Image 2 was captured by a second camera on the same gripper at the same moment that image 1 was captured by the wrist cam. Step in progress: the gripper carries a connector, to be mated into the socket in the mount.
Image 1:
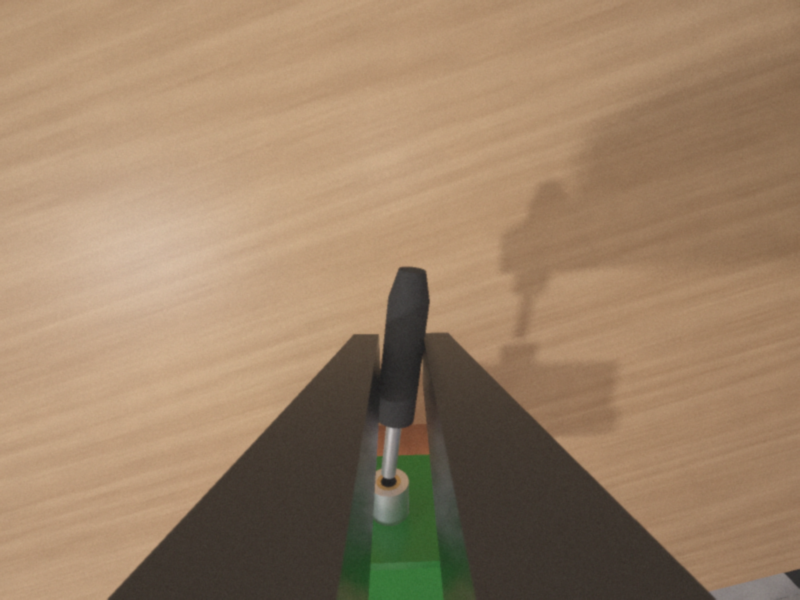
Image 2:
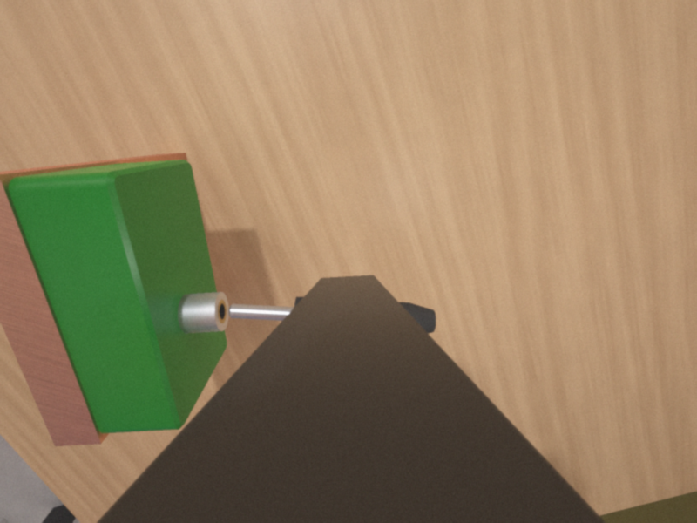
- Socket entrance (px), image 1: [388, 481]
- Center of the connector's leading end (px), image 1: [388, 474]
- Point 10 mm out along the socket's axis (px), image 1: [387, 450]
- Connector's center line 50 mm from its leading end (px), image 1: [409, 298]
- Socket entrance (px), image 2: [222, 311]
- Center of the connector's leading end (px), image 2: [230, 310]
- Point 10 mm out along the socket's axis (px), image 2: [258, 309]
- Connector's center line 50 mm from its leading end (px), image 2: [409, 319]
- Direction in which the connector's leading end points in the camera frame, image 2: [-1.00, -0.06, -0.04]
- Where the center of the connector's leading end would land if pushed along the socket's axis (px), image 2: [222, 311]
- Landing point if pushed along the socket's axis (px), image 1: [388, 481]

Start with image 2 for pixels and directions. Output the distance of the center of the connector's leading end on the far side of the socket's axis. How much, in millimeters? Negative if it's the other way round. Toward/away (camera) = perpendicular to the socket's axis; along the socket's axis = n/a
-0.1

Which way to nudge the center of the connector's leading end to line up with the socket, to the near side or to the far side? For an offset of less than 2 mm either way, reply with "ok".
ok

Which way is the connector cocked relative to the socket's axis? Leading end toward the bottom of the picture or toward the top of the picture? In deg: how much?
Up, 6.2 degrees

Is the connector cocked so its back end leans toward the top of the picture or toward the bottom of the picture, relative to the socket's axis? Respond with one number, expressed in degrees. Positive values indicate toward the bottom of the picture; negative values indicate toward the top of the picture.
+6.2

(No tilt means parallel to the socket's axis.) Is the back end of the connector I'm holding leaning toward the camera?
No.
